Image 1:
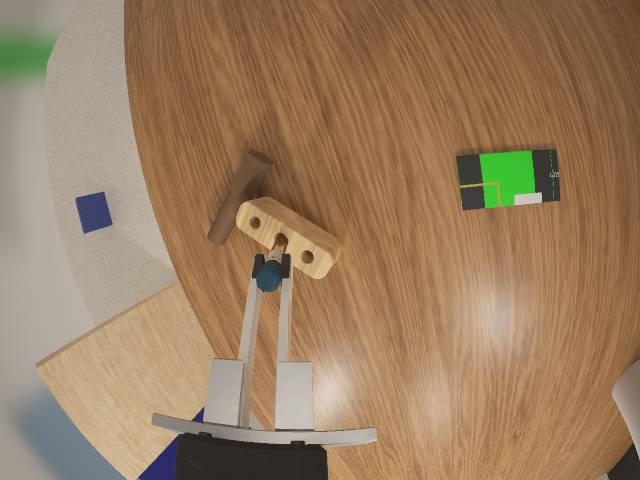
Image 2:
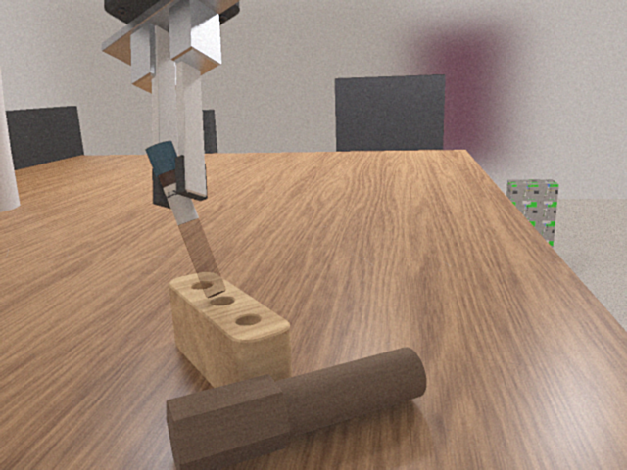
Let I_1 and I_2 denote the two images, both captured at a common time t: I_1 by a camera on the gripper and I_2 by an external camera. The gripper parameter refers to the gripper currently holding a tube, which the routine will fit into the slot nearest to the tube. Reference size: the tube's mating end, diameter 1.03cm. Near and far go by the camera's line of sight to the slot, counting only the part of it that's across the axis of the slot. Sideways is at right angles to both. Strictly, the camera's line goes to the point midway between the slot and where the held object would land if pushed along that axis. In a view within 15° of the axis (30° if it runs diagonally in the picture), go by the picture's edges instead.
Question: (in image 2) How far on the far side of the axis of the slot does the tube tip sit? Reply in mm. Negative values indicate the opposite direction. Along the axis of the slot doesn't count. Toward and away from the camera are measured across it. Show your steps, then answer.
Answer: Image 2: tip at [216, 294], slot at [222, 300]
Image 1: tip at [282, 240], slot at [279, 239]
Let g be the gap along the axis, d the offset away from image 2's camera, and s the offset to the right in image 2
s ≈ -2.6 mm
In image 2 it looks 3.6 mm out along the axis: 0.93 g + 0.38 d = 3.6
In image 1 it looks 1.9 mm across the axis (down is positive): 0.99 d + 0.15 s = 1.9
Solving: g = 2.9 mm, d = 2.3 mm
=> 2.3
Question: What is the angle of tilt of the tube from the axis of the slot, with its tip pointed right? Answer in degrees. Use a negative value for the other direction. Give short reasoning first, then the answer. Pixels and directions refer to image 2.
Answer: Tip at [216, 294]
50 mm back along its center line: [178, 195]
If it were straight, that would be at [207, 191]
The difference has a component of 30.0 px left
At about 2.22 px/mm, that's 30.0 / 2.22 = 13.5 mm
Its tail end leans asin(13.5 / 50) = 16° that way, so its tip points right
=> 16
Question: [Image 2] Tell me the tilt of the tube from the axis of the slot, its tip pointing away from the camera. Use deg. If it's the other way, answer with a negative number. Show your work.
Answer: If it were straight, the tube would be seen about 69° from end-on
It's seen about 83° from end-on
Its tail end leans 83 - 69 = 14° away from the camera, so its tip points towards the camera
=> -14
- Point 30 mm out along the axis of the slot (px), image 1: [260, 250]
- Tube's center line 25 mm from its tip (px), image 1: [278, 251]
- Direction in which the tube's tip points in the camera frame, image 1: [-0.04, -0.28, 0.96]
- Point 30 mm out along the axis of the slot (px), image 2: [217, 240]
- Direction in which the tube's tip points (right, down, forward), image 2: [0.34, 0.93, 0.09]
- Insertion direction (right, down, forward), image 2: [0.03, 0.96, 0.28]
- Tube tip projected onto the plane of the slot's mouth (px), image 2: [217, 299]
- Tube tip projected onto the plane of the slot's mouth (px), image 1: [283, 239]
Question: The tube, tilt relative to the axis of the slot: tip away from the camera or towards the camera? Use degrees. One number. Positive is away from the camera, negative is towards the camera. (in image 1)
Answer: 18
